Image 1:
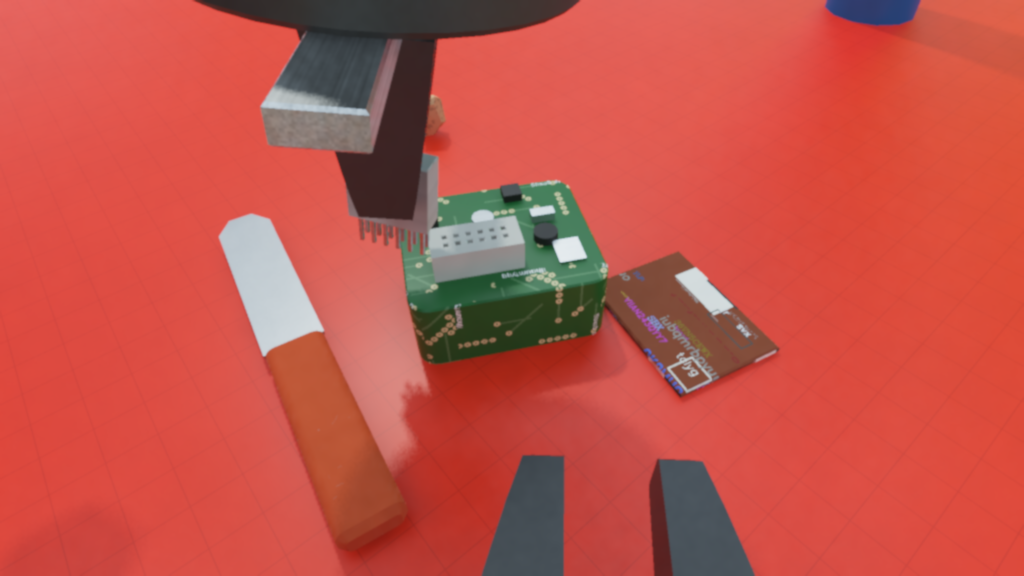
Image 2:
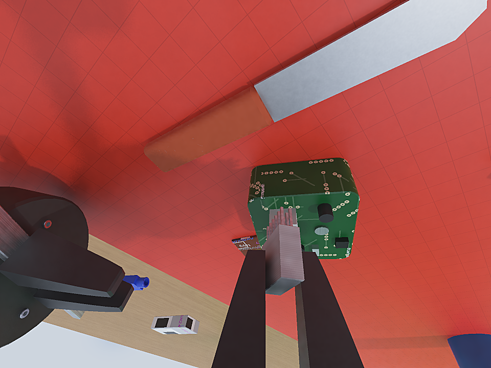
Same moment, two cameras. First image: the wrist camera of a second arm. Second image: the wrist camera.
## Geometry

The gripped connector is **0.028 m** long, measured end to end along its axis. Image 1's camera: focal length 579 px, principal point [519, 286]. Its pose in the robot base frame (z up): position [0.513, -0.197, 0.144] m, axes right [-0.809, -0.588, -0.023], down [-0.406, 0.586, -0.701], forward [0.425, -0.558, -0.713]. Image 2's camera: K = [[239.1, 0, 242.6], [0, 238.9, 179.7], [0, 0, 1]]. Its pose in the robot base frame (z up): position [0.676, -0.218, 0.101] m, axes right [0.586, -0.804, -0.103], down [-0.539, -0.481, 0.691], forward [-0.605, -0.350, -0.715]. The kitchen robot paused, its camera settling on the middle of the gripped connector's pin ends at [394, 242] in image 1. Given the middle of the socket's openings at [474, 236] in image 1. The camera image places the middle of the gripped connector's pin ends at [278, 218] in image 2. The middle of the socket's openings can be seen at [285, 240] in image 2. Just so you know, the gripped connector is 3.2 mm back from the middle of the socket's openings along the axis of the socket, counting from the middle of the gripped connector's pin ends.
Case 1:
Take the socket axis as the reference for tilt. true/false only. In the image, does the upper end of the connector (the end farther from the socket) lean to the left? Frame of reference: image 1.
false

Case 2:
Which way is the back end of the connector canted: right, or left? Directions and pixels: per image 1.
It's canted right.

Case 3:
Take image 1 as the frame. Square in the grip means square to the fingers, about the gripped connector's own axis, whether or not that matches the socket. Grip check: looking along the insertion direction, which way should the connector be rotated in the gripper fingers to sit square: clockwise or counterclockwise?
Counterclockwise

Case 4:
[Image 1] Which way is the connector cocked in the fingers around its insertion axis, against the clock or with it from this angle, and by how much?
With the clock, 16°

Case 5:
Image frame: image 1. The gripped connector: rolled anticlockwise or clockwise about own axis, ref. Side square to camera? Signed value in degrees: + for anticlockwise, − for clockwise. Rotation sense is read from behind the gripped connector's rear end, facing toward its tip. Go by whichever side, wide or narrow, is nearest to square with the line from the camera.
-24

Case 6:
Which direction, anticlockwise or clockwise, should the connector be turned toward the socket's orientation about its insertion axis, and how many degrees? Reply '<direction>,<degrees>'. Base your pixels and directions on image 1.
anticlockwise,26

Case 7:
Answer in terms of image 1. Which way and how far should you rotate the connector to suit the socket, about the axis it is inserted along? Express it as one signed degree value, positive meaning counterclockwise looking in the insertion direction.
+26°

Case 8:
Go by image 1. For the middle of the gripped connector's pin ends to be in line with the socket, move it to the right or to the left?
Right

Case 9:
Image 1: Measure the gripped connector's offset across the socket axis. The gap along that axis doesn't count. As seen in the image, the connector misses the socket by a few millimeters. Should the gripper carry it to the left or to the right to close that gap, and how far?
To the right, 22.5 mm

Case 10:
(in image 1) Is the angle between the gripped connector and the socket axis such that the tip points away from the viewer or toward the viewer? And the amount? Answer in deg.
Toward, 1°

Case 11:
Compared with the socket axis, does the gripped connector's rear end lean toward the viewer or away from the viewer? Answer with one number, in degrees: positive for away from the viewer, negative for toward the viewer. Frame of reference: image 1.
1
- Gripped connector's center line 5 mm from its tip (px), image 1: [394, 228]
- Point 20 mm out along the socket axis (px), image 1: [468, 178]
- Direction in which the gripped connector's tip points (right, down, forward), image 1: [-0.11, 0.73, 0.68]
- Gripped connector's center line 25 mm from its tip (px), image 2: [280, 278]
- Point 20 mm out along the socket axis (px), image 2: [286, 280]
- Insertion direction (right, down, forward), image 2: [0.10, -0.69, 0.72]
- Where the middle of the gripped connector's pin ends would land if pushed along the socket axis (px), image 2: [278, 212]
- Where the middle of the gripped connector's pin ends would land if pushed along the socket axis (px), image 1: [396, 251]
